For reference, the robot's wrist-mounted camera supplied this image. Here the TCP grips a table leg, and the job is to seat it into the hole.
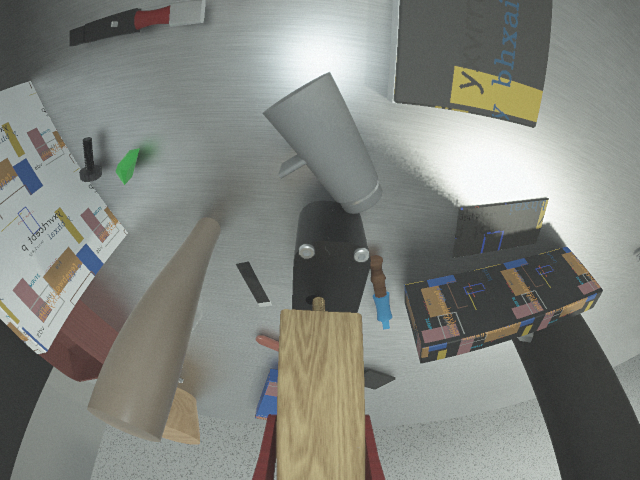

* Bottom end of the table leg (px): [318, 300]
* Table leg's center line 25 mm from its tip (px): [318, 343]
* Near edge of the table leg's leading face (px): [318, 296]
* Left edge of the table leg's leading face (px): [312, 300]
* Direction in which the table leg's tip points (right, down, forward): [0.00, -0.59, 0.81]
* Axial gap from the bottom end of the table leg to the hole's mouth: 0.9 mm
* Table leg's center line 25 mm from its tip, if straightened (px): [318, 343]
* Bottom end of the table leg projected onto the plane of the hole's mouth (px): [318, 299]
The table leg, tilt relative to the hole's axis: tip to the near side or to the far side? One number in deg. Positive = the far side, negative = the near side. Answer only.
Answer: 0
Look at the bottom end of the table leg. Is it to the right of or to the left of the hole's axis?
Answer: Right
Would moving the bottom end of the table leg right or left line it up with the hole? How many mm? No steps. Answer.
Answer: 2.7 mm left
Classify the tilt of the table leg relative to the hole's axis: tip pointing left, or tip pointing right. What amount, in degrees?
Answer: 0°
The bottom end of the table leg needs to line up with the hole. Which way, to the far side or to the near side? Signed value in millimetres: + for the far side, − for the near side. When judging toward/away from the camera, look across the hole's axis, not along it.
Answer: 0.6
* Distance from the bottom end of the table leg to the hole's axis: 2.8 mm
